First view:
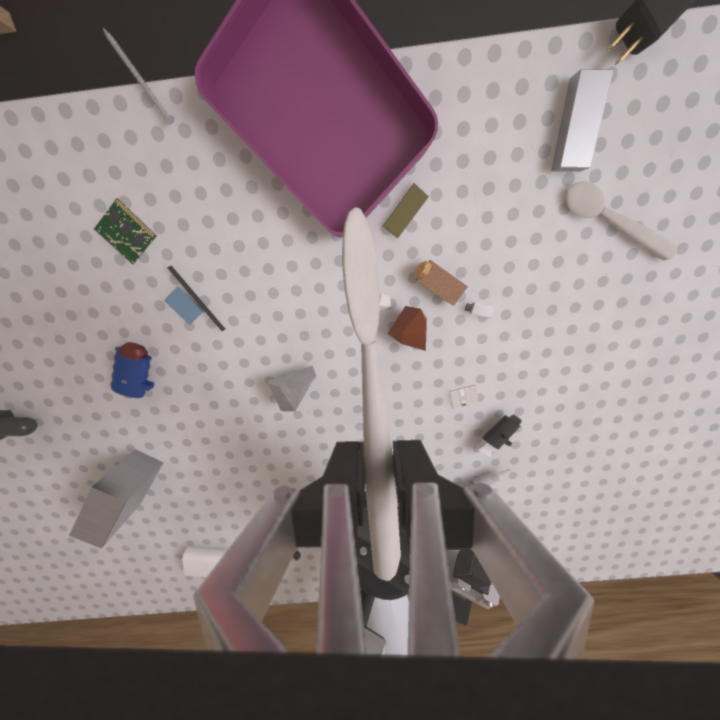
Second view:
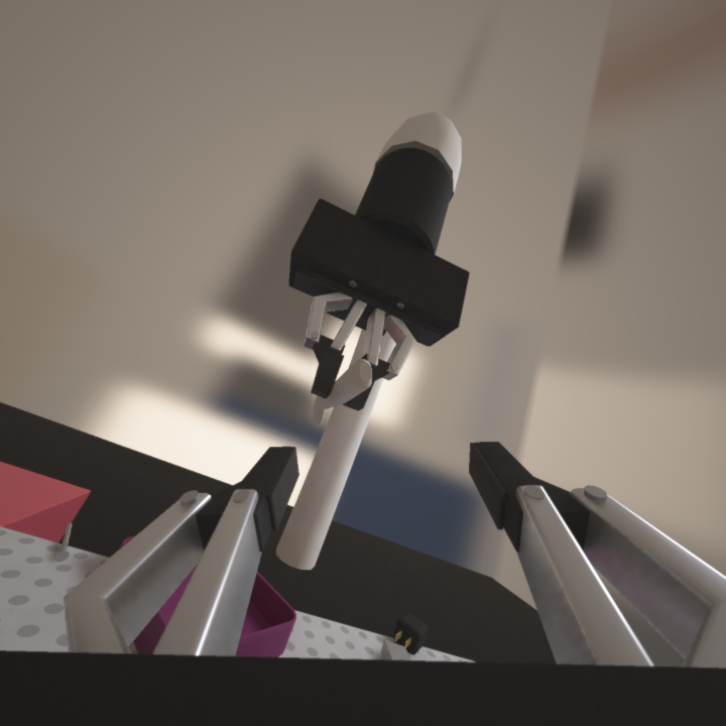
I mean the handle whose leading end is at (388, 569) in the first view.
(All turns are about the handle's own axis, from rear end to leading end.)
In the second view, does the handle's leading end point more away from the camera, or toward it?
toward
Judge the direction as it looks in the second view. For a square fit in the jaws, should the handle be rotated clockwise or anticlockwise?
clockwise
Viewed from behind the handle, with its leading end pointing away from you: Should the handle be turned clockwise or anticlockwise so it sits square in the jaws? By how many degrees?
19 degrees anticlockwise
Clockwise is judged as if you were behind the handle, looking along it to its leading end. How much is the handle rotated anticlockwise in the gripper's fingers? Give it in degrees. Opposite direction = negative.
-19
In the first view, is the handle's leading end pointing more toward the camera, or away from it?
away
